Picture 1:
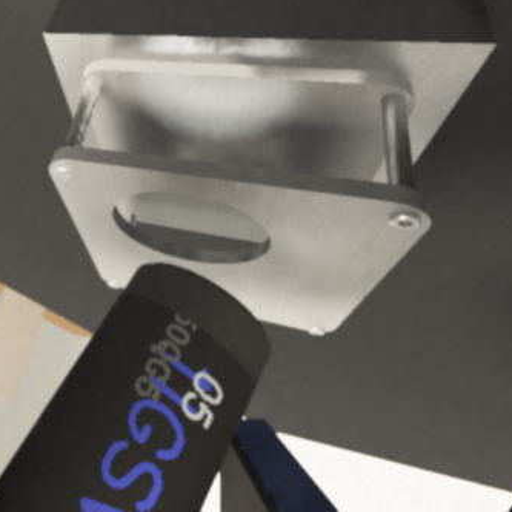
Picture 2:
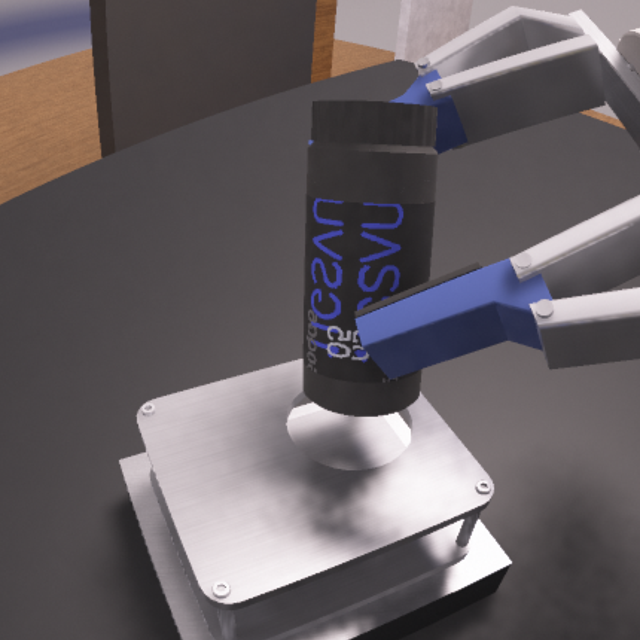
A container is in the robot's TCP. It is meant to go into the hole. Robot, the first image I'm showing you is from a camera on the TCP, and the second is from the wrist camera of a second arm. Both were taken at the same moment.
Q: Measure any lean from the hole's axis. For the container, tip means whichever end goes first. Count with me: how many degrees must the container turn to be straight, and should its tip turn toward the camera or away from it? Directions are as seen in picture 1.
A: 6 degrees, toward the camera.

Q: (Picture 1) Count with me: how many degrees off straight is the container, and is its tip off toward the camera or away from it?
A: 6 degrees, away from the camera.

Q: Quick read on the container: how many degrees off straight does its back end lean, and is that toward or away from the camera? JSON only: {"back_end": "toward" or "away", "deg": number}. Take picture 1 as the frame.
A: {"back_end": "toward", "deg": 6}

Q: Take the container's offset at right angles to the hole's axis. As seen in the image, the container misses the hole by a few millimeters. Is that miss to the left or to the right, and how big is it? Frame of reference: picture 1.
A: To the right, 7.1 mm

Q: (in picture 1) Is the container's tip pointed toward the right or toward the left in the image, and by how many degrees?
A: Toward the right, 19°
